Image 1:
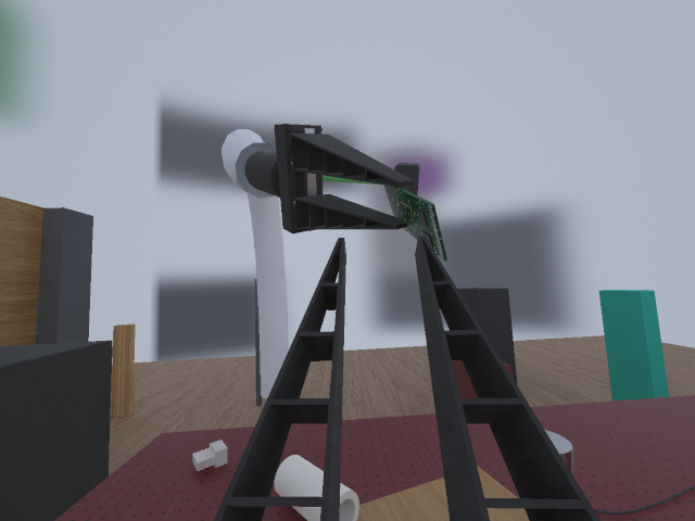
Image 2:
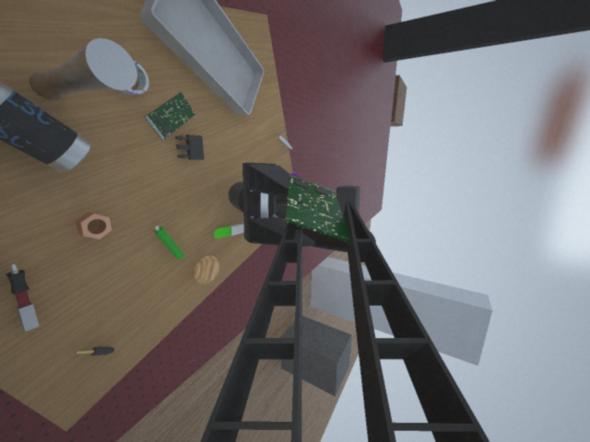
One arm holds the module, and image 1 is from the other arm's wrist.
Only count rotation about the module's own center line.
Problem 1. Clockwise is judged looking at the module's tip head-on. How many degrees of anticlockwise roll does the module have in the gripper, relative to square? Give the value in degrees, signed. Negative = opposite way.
23
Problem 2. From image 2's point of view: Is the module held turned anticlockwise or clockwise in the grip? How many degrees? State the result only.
clockwise, 23 deg
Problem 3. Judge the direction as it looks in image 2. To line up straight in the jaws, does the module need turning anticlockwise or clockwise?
anticlockwise
